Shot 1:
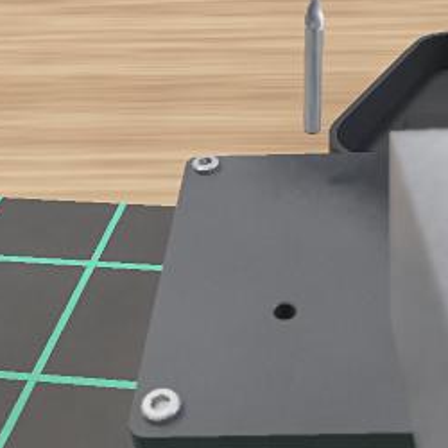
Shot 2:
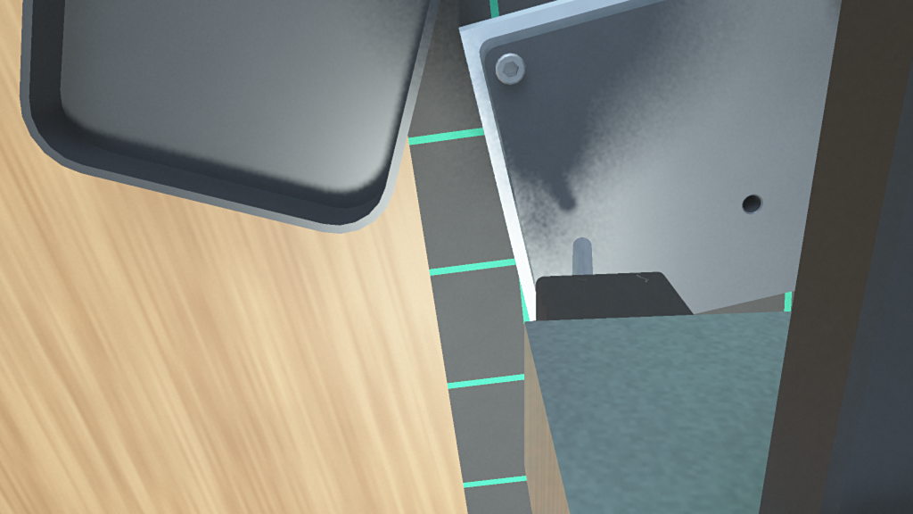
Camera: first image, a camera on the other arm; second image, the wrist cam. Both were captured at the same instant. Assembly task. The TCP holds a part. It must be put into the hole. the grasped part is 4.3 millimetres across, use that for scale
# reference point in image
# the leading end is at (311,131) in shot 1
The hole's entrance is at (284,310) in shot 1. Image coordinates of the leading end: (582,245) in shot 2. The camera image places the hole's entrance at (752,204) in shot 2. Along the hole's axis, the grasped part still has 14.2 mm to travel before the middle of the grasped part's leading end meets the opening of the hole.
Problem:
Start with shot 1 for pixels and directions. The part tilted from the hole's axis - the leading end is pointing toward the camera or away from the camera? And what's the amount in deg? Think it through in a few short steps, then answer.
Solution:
If it were straight, the part would be seen about 58° from end-on
It's seen about 68° from end-on
Its rear end leans 68 - 58 = 10° away from the camera, so its leading end points toward the camera
Final answer: 10° toward

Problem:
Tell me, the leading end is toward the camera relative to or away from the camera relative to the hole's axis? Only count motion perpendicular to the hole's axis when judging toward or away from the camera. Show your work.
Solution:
Shot 1: leading end at (311,131), hole at (284,310)
Shot 2: leading end at (582,245), hole at (752,204)
Let g be the gap along the axis, d the offset away from shot 1's camera, and s the offset to the right in shot 1
s ≈ 7.4 mm
In shot 1 it looks 41.0 mm out along the axis: 0.71 g + 0.7 d - 0.02 s = 41.0
In shot 2 it looks -22.6 mm out along the axis: 0.49 g - 0.56 d - 0.67 s = -22.6
Solving: g = 14.4 mm, d = 44.1 mm
Final answer: away

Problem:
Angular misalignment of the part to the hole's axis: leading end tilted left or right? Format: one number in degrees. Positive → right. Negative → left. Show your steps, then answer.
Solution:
Leading end at (311,131)
30 mm back along its center line: (314,4)
If it were straight, that would be at (308,12)
The difference has a component of 6.8 px right
At about 4.6 px/mm, that's 6.8 / 4.6 = 1.5 mm
Its rear end leans asin(1.5 / 30) = 3° that way, so its leading end points left
Final answer: -3

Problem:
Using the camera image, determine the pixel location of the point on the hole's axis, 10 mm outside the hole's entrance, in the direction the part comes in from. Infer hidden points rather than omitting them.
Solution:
(282,273)

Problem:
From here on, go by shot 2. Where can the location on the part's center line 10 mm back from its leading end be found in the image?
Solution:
(582,261)

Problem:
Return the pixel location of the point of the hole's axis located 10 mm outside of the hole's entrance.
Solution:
(770,217)

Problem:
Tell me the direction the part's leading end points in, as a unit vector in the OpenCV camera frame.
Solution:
[0.17, -0.37, 0.91]

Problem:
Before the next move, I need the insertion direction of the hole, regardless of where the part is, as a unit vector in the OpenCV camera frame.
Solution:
[-0.01, -0.37, 0.93]

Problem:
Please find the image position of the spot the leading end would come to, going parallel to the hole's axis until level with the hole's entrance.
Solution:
(571,225)

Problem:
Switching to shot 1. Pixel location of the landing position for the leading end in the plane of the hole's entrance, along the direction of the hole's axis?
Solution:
(313,180)

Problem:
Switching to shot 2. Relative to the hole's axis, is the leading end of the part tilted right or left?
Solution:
right

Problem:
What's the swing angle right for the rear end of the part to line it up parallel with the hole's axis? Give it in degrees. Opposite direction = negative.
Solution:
10
